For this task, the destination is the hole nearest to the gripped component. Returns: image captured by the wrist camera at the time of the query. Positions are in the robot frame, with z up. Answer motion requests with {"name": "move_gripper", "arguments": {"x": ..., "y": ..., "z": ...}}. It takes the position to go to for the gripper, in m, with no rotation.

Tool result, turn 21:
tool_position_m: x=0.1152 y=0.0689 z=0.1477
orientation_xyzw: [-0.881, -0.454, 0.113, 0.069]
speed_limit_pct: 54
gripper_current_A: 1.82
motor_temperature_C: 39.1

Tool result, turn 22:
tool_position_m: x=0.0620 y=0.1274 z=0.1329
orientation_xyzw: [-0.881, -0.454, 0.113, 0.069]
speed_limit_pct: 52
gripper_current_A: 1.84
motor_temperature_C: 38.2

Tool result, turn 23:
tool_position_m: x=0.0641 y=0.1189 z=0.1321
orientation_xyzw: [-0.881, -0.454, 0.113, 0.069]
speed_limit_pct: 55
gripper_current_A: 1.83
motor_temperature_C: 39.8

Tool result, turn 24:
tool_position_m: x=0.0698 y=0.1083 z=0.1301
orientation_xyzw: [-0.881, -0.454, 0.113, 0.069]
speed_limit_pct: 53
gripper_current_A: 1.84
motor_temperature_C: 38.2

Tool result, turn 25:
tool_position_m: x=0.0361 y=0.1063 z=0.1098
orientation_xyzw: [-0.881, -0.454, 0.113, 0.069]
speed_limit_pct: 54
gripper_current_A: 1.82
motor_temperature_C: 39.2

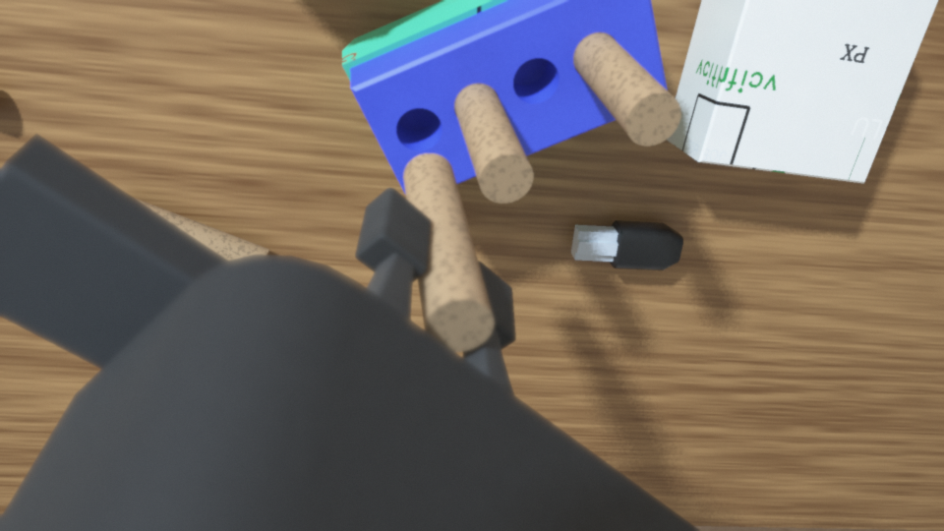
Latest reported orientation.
[-0.881, -0.454, 0.113, 0.069]
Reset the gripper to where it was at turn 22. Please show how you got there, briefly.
Now at x=0.0361 y=0.1063 z=0.1098
Move by x=0.0259 y=0.0211 z=0.0231
x: 0.0361 + 0.0259 = 0.0620
y: 0.1063 + 0.0211 = 0.1274
z: 0.1098 + 0.0231 = 0.1329
So: {"name": "move_gripper", "arguments": {"x": 0.0620, "y": 0.1274, "z": 0.1329}}
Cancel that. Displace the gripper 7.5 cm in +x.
{"name": "move_gripper", "arguments": {"x": 0.1111, "y": 0.1063, "z": 0.1098}}
